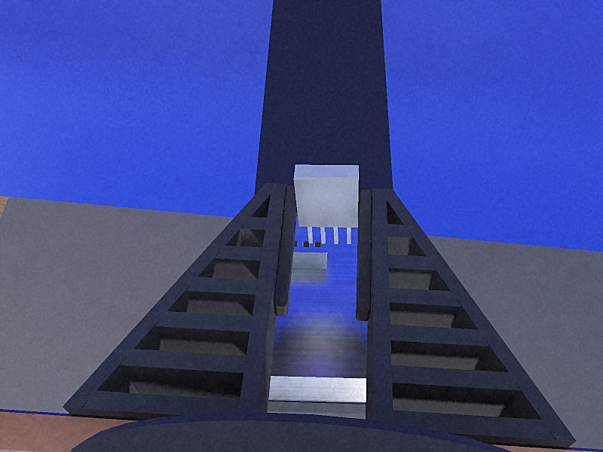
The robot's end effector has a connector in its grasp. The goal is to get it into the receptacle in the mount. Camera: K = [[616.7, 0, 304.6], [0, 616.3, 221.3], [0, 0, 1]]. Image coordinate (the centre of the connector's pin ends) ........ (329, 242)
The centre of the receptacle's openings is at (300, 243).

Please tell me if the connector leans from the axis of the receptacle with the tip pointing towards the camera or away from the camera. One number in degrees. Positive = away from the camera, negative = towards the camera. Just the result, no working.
-4

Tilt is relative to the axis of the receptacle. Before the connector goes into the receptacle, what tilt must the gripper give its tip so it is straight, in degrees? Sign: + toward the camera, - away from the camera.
-4°

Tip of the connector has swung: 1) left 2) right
2

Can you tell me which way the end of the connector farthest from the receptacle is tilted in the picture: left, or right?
Left

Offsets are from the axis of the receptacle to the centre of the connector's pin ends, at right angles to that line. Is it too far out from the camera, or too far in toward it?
Too far in toward the camera, 5.6 mm.

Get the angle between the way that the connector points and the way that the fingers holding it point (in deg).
94°

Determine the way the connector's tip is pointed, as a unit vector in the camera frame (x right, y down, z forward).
[0.06, 0.62, 0.78]

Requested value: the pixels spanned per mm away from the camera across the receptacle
3.9

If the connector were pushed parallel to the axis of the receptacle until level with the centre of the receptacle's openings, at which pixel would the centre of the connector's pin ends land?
(328, 266)

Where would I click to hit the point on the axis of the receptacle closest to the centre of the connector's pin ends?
(299, 219)

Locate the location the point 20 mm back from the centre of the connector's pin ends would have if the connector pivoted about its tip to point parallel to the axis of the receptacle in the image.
(333, 179)
